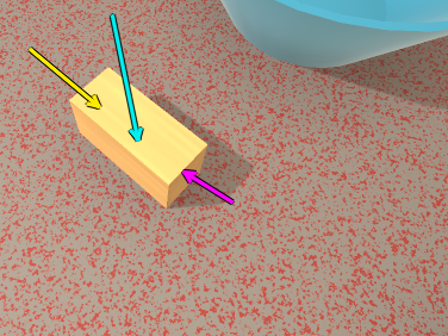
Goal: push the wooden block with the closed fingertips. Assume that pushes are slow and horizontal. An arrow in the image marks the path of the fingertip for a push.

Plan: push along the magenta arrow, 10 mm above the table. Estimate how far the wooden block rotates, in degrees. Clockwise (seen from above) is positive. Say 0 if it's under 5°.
0
